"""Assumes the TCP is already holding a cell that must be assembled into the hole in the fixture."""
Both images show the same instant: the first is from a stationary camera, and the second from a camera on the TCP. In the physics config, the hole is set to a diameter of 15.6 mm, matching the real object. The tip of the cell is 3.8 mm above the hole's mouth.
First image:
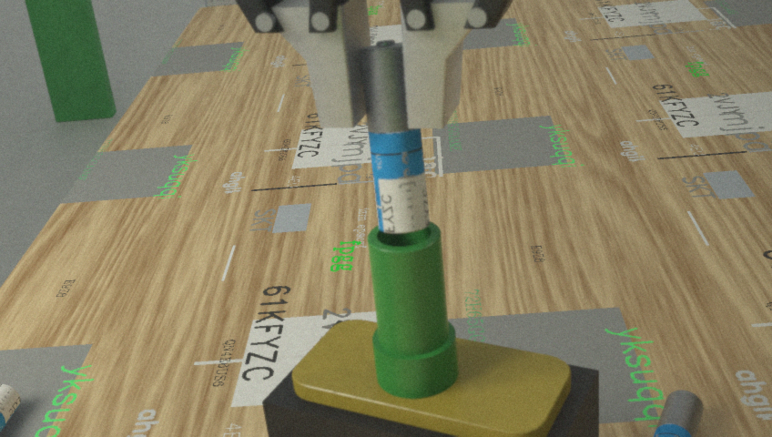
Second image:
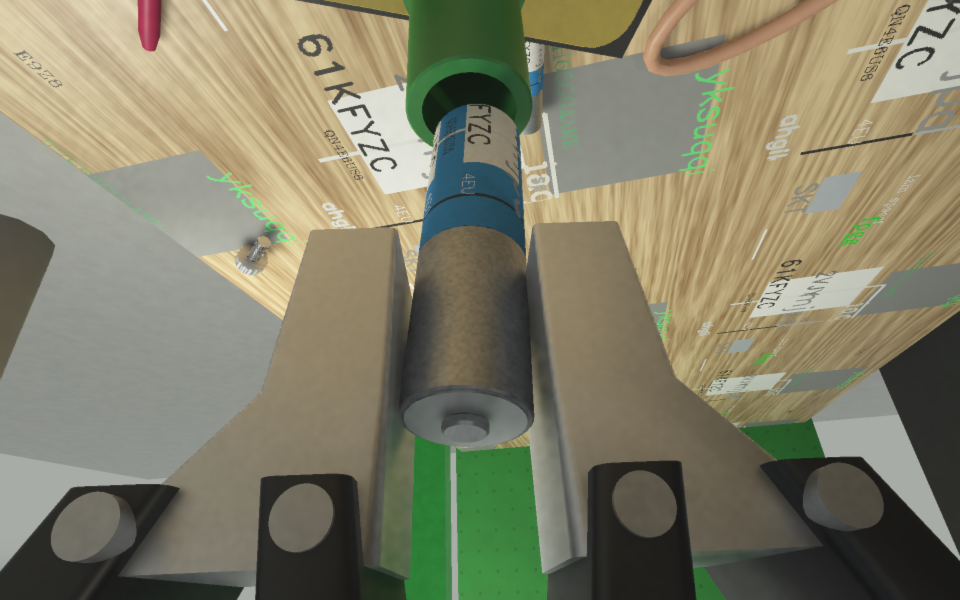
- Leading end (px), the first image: (404,226)
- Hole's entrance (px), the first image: (403,233)
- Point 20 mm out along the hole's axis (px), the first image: (397,169)
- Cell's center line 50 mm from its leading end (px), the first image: (385,45)
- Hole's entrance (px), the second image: (469,112)
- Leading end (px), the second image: (477,142)
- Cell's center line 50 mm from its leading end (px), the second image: (465,422)
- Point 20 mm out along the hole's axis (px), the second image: (473,209)
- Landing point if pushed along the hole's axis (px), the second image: (476,125)
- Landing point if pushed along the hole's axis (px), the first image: (405,238)
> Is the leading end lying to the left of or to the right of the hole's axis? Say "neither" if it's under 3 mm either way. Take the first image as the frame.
neither
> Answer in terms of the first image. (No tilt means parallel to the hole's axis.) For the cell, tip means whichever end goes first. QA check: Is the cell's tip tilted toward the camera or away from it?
The tip is tilted 11° toward the camera.
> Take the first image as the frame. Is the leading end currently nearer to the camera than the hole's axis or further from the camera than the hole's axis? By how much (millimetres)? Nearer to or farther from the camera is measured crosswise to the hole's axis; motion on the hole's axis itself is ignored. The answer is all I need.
Nearer, 3.0 mm
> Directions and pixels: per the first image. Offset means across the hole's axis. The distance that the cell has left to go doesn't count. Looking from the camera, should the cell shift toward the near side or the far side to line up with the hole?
Far side
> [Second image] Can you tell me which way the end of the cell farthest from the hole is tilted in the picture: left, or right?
Left
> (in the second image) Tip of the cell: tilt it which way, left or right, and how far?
3° to the left
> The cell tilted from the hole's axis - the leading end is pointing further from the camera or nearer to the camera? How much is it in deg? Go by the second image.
Further, 11 degrees
